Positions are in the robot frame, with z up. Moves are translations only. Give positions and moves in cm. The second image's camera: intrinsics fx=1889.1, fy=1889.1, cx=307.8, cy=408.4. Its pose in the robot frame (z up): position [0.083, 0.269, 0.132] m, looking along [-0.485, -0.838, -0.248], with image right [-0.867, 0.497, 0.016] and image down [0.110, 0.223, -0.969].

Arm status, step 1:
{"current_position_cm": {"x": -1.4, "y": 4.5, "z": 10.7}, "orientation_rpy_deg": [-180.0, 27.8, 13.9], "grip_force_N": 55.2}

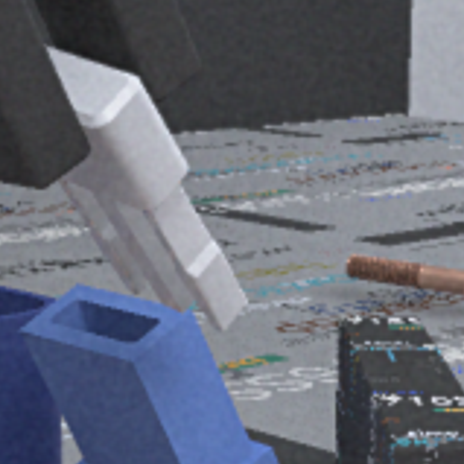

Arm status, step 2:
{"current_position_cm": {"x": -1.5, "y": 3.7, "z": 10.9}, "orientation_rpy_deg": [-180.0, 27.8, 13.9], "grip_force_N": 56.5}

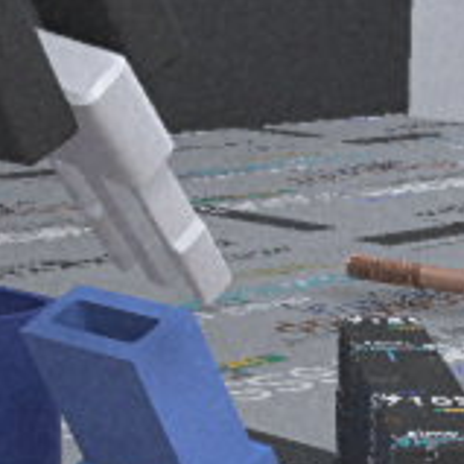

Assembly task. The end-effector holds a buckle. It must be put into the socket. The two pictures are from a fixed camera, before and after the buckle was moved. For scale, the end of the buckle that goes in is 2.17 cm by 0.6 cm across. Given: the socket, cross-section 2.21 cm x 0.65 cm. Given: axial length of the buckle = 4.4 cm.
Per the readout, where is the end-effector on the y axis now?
3.7
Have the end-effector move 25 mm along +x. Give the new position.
{"x": 1.0, "y": 3.7, "z": 10.9}
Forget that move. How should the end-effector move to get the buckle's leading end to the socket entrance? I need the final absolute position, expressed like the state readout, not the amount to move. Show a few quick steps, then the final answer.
Now at {"x": -1.5, "y": 3.7, "z": 10.9}
Move by {"x": 0.3, "y": -2.0, "z": -1.1}
x: -1.5 + 0.3 = -1.2
y: 3.7 - 2.0 = 1.7
z: 10.9 - 1.1 = 9.8
So: {"x": -1.2, "y": 1.7, "z": 9.8}
